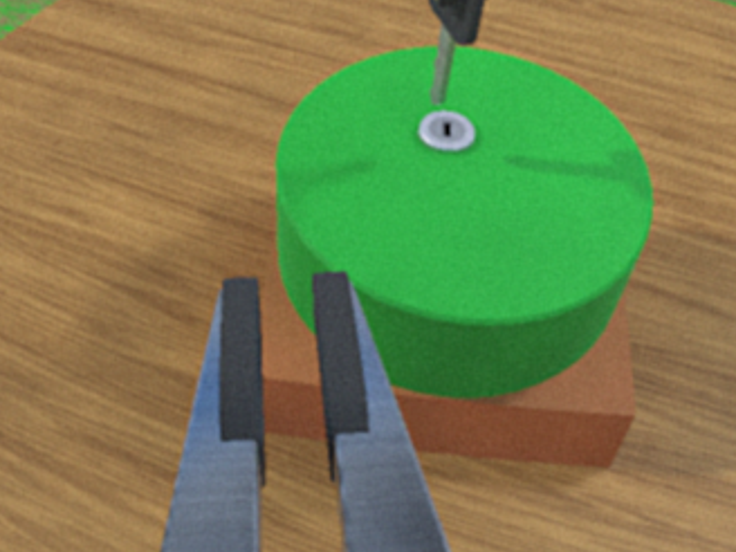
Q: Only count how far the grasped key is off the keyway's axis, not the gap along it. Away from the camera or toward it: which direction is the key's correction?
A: Away from the camera.

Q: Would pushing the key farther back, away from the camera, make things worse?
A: No

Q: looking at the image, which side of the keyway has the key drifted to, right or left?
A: left

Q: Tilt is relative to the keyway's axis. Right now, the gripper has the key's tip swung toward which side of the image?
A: Left

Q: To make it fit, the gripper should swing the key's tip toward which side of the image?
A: Right
